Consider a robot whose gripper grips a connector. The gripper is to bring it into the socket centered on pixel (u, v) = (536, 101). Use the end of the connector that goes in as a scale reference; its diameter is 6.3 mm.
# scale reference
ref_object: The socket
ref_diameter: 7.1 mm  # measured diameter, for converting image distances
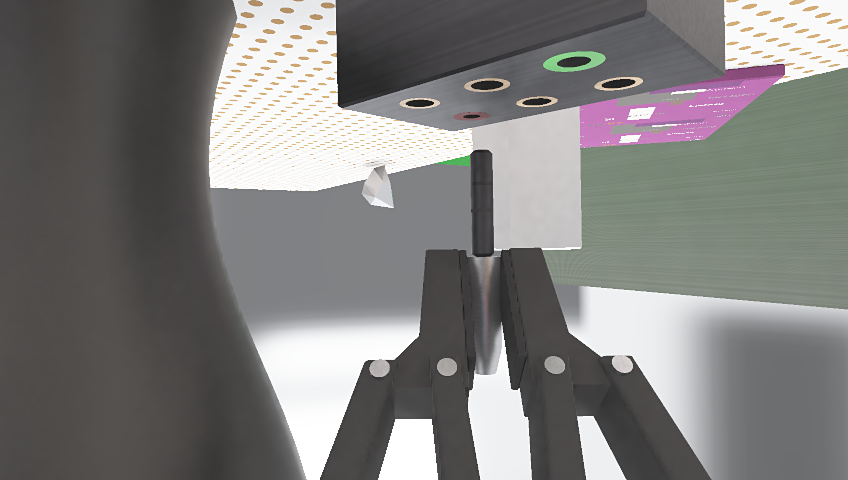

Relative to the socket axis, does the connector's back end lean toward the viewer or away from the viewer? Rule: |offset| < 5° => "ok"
ok
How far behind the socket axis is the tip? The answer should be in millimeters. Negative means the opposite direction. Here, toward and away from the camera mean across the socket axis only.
16
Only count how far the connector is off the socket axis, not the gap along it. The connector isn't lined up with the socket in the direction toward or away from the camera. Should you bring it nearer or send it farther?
Nearer
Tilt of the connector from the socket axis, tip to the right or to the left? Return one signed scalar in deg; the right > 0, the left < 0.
0.0
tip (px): (481, 150)
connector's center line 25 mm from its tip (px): (482, 238)
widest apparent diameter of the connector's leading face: 16 px
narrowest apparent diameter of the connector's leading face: 3 px
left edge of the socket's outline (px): (522, 102)
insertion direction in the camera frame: [-0.02, -1.00, -0.01]
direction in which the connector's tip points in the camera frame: [-0.02, -1.00, -0.01]
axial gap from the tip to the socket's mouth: 9 mm
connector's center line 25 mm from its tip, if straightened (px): (482, 238)
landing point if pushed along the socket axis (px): (480, 119)
